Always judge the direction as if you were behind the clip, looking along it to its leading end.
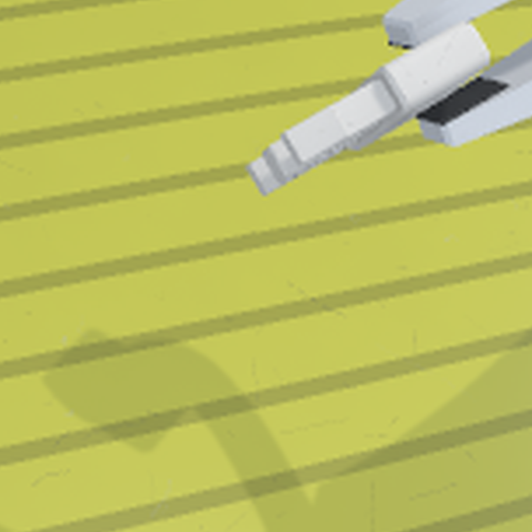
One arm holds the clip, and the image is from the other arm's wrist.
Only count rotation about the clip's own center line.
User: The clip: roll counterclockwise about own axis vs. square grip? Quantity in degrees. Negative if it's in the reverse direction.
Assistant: -26

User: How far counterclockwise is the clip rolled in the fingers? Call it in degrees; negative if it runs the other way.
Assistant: -26
